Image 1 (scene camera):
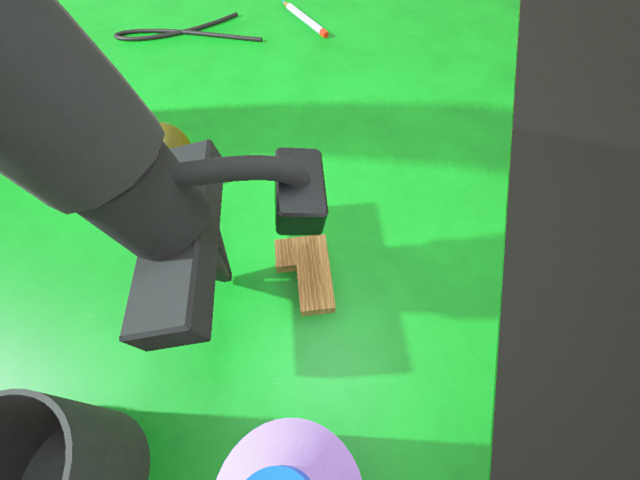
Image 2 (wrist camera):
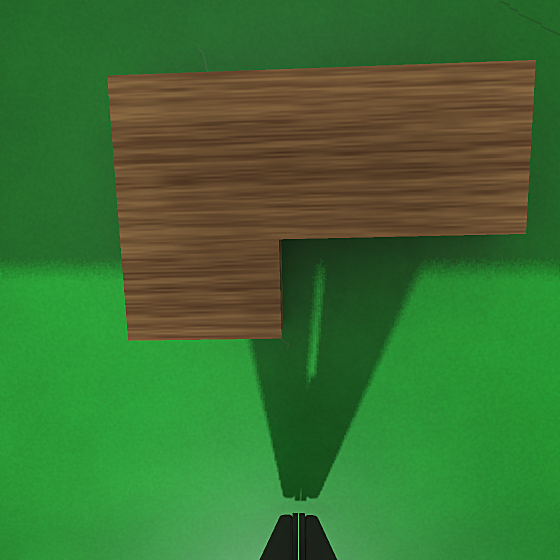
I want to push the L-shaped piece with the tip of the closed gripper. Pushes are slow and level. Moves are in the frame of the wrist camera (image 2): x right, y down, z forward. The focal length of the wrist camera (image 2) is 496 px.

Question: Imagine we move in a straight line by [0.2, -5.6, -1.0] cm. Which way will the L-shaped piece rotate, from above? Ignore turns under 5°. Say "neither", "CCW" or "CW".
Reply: neither
